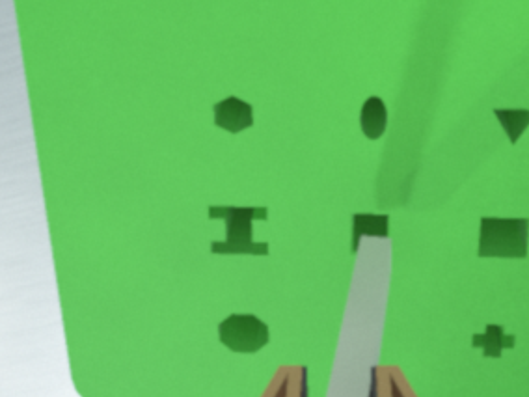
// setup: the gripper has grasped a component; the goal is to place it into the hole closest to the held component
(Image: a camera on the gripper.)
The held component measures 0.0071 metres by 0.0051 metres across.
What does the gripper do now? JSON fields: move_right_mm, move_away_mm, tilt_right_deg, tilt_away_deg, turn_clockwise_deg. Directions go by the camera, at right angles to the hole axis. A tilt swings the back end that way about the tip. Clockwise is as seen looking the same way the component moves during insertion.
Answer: {"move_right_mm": -0.9, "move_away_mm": -0.4, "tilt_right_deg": 6, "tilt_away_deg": 8, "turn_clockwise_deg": 0}
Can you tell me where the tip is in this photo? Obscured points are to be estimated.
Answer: x=376, y=254
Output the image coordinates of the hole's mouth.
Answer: x=370, y=234
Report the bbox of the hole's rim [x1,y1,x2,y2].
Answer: [352, 214, 388, 253]
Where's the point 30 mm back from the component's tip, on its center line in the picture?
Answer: x=354, y=376
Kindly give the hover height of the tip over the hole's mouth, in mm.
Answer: 4.6 mm
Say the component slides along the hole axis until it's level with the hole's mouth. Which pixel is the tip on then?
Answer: x=376, y=236
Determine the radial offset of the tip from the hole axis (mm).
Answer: 1.0 mm
